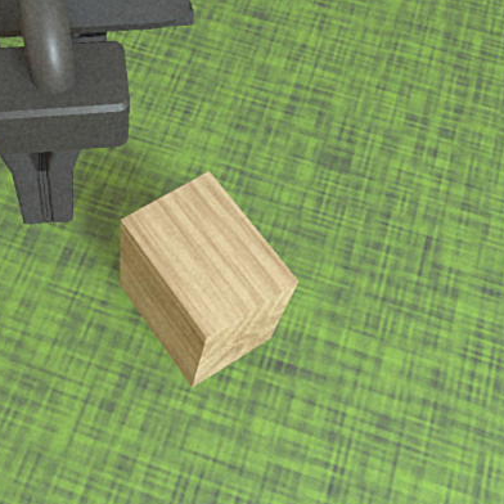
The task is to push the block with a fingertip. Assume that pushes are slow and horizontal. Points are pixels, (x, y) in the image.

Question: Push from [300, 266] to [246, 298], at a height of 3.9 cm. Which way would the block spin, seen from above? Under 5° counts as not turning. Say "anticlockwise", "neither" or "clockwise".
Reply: clockwise
